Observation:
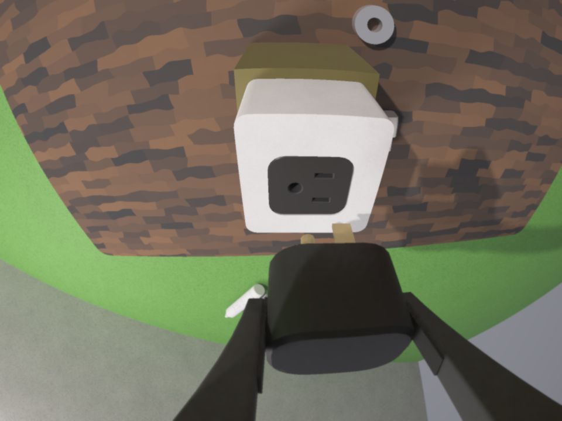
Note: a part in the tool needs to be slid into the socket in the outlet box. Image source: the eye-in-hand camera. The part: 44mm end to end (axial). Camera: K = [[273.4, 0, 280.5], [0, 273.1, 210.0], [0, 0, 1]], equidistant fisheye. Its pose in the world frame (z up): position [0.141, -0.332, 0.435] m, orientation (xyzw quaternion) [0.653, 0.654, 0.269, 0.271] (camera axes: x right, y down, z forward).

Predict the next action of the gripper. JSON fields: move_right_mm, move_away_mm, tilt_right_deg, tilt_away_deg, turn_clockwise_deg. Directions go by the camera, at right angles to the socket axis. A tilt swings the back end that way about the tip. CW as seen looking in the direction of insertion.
{"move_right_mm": -2.9, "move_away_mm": -4.5, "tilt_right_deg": -1, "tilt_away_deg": 6, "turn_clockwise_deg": 0}
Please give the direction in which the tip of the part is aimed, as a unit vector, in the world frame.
[0.11, 0.00, -0.99]
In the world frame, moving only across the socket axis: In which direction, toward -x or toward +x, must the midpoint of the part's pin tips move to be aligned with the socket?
-x
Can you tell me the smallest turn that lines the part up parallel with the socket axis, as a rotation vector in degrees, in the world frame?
[0, 6, 0]
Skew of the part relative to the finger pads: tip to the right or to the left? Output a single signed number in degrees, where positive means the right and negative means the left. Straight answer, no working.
0.1
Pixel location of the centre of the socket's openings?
(309, 188)
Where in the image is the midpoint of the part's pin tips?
(324, 237)
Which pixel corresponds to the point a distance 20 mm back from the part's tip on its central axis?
(331, 283)
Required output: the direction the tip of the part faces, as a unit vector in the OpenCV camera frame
[0.00, -0.63, 0.78]
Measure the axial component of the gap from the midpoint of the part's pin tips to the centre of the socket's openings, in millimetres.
22
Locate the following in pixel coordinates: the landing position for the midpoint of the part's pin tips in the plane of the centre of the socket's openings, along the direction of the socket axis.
(318, 195)
